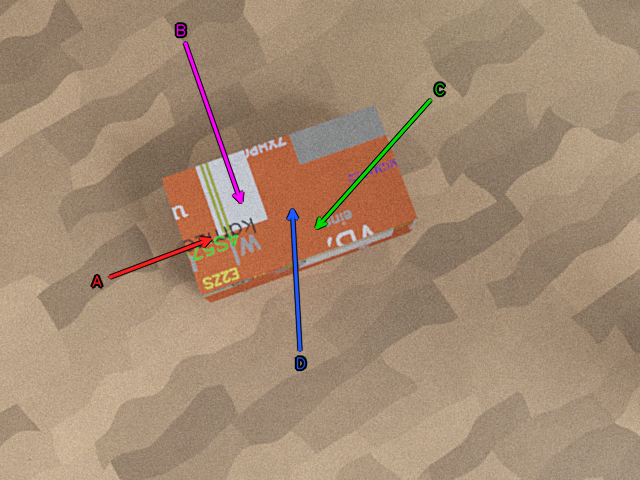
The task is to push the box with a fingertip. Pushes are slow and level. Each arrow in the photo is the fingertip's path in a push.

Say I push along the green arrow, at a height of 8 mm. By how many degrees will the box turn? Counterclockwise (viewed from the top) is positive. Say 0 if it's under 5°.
-17
